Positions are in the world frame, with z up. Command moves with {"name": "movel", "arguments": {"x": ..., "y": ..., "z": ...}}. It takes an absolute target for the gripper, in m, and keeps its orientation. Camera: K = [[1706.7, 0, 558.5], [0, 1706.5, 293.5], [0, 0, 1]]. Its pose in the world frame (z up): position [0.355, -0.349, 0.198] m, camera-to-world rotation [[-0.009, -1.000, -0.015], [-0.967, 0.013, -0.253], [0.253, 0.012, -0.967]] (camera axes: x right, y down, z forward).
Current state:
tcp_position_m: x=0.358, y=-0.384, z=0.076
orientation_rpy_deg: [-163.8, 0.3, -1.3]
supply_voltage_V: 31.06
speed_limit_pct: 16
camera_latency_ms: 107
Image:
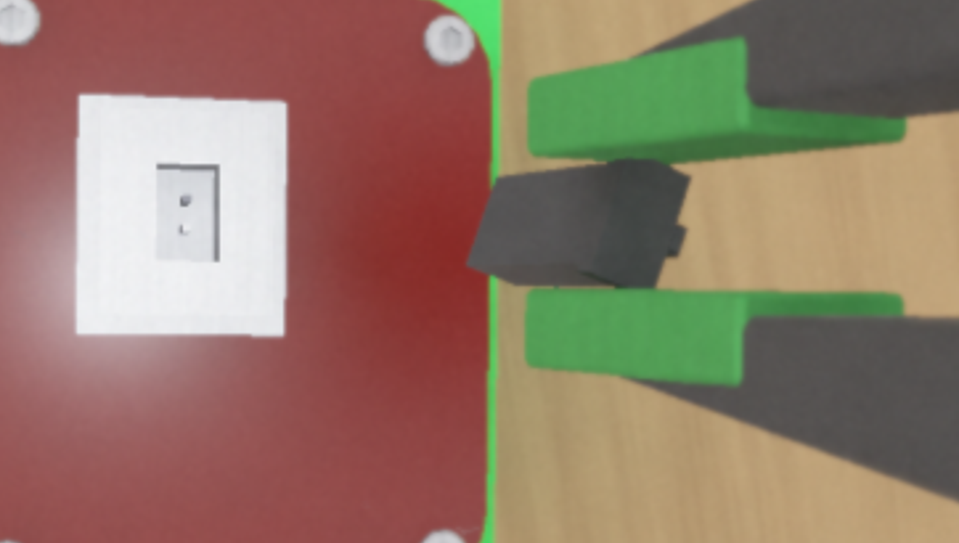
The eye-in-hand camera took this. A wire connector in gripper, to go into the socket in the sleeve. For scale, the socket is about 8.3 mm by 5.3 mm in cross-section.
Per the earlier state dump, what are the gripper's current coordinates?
x=0.358, y=-0.384, z=0.076
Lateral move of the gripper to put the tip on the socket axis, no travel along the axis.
{"name": "movel", "arguments": {"x": 0.360, "y": -0.358, "z": 0.076}}
